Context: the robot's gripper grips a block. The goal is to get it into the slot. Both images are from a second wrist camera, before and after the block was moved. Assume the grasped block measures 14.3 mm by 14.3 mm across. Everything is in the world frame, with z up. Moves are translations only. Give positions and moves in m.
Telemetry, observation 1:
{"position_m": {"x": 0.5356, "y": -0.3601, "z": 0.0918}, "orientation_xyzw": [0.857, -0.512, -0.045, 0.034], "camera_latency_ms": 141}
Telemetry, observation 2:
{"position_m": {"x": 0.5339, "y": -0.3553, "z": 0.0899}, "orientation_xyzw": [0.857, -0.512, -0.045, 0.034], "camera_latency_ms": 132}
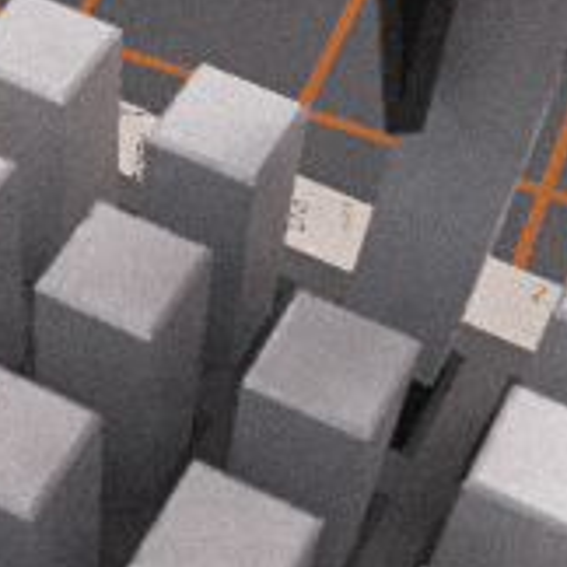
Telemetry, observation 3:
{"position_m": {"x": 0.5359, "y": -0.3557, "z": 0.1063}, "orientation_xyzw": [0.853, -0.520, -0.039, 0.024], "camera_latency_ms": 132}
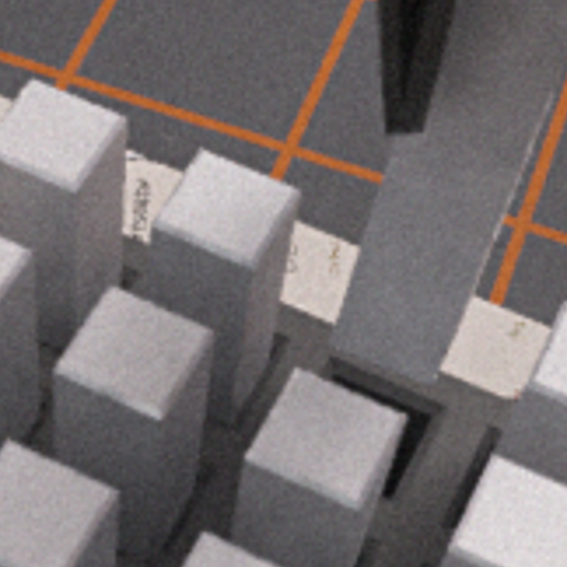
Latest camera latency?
132 ms
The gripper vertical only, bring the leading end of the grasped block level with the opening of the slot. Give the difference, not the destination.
{"x": 0.0000, "y": 0.0000, "z": -0.0194}
